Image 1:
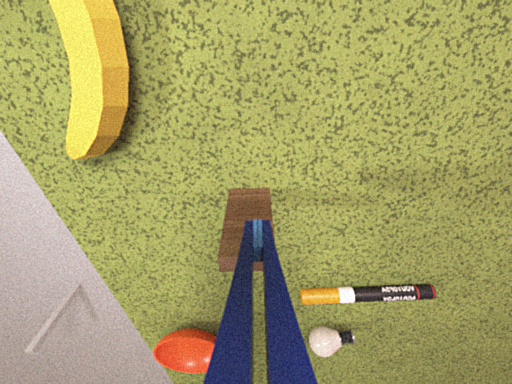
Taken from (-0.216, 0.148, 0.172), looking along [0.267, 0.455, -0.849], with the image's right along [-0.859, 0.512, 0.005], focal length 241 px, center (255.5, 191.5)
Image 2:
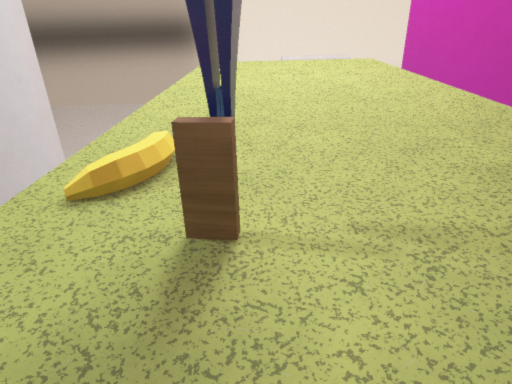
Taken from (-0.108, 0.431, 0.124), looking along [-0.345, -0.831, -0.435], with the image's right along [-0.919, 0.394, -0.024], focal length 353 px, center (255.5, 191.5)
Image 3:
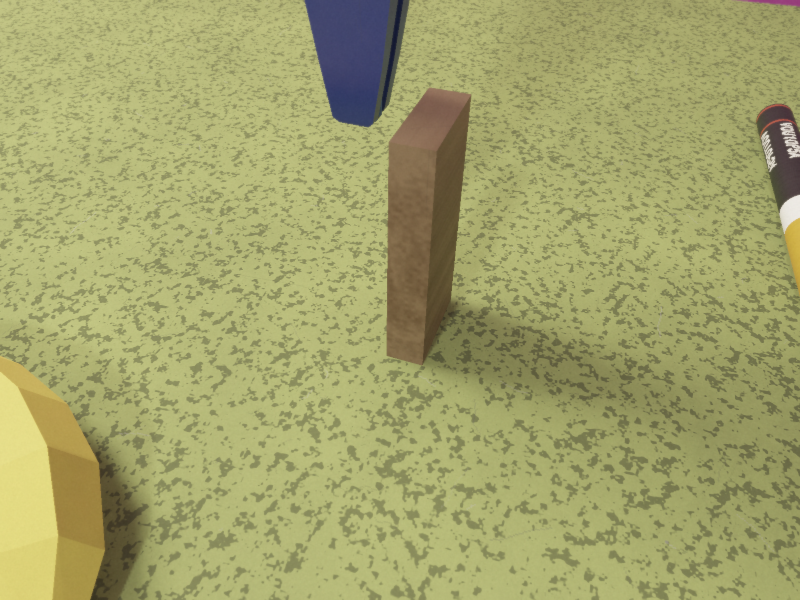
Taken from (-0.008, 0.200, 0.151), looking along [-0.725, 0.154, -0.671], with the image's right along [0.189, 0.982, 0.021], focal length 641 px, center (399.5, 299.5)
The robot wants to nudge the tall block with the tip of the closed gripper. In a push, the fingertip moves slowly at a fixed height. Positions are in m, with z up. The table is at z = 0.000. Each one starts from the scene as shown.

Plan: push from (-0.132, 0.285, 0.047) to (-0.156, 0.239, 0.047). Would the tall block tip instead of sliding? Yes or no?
Yes

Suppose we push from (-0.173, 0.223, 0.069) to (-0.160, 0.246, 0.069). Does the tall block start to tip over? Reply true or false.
true
